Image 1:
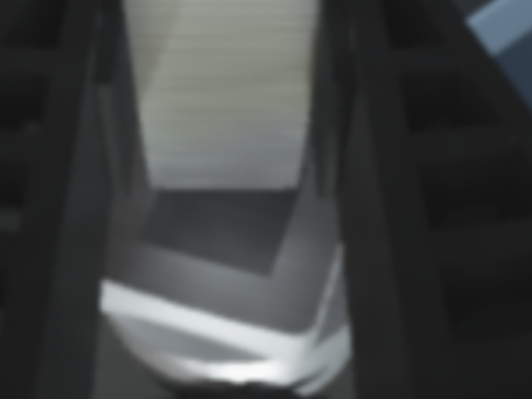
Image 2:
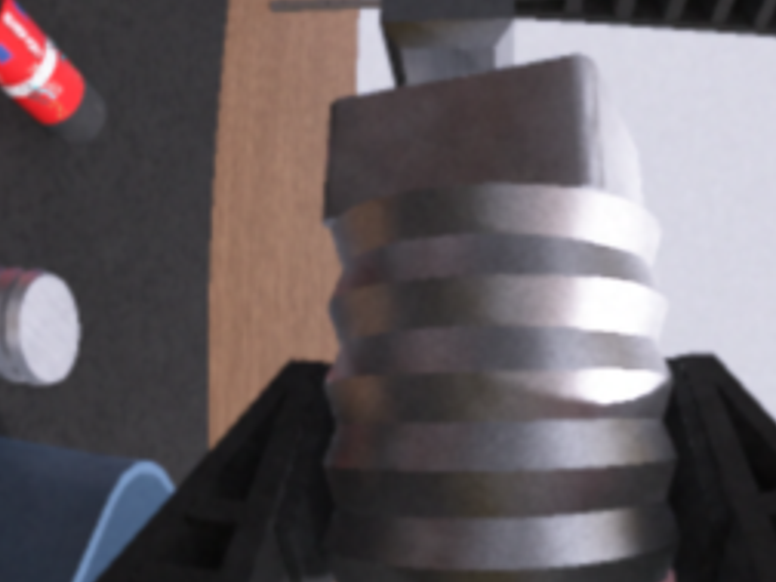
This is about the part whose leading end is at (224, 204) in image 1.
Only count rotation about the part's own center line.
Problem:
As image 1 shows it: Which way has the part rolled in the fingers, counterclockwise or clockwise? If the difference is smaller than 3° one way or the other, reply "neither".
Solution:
clockwise
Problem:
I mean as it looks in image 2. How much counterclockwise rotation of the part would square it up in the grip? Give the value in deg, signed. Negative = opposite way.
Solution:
-18
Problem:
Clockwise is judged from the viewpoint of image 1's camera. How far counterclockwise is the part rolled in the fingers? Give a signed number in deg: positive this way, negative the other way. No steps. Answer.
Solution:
-18
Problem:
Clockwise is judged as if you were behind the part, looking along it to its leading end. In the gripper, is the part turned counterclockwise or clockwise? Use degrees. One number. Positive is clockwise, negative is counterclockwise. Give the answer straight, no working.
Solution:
-18
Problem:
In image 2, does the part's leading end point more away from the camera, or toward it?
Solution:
away
